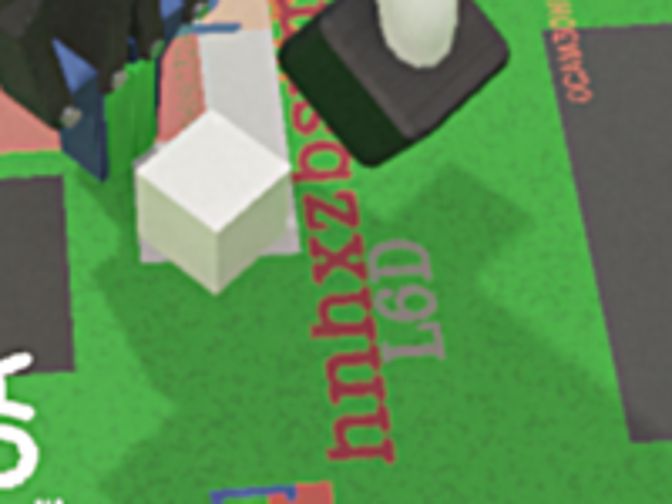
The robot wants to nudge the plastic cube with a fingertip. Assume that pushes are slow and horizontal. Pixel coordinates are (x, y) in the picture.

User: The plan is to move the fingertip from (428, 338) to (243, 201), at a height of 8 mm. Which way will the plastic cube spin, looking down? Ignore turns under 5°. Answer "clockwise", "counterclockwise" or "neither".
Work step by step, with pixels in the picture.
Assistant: In the picture, it goes mostly left.
The center of mass is at (213, 201). Projected to the push's height, it's at (213, 212).
The push's line passes above the center of mass.
Pushing left, above the center of mass, turns it counterclockwise.
Answer: counterclockwise
